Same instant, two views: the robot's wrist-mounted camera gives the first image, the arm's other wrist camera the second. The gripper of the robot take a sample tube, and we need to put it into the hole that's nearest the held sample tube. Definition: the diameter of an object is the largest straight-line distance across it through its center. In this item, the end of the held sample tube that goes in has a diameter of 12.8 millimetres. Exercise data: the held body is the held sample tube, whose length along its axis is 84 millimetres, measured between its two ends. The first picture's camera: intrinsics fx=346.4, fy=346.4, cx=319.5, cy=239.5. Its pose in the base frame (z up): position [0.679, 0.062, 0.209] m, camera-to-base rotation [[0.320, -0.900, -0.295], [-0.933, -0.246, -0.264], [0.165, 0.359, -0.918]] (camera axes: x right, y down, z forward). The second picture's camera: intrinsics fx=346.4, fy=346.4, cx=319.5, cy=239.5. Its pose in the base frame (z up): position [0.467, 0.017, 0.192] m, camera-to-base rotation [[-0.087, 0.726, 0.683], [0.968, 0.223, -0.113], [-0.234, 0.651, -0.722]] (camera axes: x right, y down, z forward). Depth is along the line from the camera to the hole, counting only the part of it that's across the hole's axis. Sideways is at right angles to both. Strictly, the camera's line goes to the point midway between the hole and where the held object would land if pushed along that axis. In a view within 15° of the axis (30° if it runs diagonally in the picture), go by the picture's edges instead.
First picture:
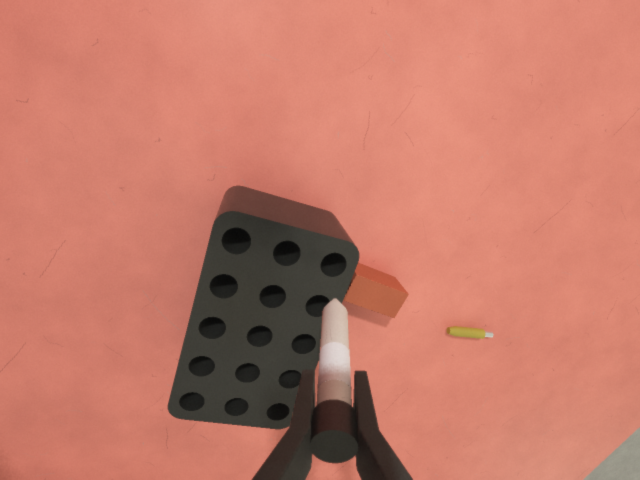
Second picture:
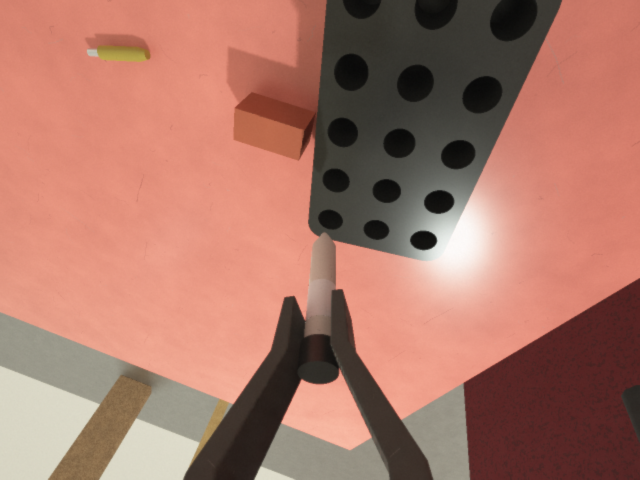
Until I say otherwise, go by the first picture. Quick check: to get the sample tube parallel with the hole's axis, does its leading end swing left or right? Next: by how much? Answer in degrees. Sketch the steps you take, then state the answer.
Leading end at (334, 301)
50 mm back along its center line: (334, 368)
If it were straight, that would be at (360, 364)
The difference has a component of 24.9 px left
At about 2.45 px/mm, that's 24.9 / 2.45 = 10.2 mm
Its rear end leans asin(10.2 / 50) = 12° that way, so its leading end points right
Answer: left, 12°

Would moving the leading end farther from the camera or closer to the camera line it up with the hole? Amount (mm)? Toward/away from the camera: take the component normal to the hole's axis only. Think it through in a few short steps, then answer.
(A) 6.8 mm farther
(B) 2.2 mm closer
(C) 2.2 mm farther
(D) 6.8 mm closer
The first picture: leading end at (334, 301), hole at (333, 264)
The second picture: leading end at (324, 234), hole at (330, 219)
Let g be the gap along the axis, d the offset away from the first picture's camera, and s the offset to the right in the first picture
s ≈ -7.4 mm
In the first picture it looks 17.9 mm out along the axis: 0.47 g + 0.88 d + 0.03 s = 17.9
In the second picture it looks 8.9 mm out along the axis: 0.64 g - 0.5 d + 0.58 s = 8.9
Solving: g = 25.9 mm, d = 6.8 mm
Answer: D

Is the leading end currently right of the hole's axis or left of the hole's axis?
left

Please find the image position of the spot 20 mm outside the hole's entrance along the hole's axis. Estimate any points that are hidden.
(340, 280)

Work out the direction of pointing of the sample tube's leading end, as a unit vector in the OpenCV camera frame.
[0.04, -0.39, 0.92]

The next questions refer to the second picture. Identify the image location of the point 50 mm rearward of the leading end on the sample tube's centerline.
(321, 302)

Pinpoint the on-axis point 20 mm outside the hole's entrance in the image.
(323, 240)

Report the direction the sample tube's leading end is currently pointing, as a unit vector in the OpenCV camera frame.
[0.04, -0.61, 0.79]

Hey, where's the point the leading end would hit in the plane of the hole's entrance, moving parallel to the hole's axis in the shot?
(334, 207)

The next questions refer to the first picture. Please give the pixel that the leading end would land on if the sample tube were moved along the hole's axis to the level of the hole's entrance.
(326, 278)

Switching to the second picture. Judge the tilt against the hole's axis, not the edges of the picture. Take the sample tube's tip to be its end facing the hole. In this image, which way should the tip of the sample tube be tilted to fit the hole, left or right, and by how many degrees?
Right, 10 degrees

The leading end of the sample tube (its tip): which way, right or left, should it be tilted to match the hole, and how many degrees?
Right, 10°

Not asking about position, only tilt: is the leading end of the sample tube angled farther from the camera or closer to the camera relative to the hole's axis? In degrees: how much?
farther, 7°

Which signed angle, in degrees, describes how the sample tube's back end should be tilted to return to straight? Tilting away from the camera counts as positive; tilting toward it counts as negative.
+7°
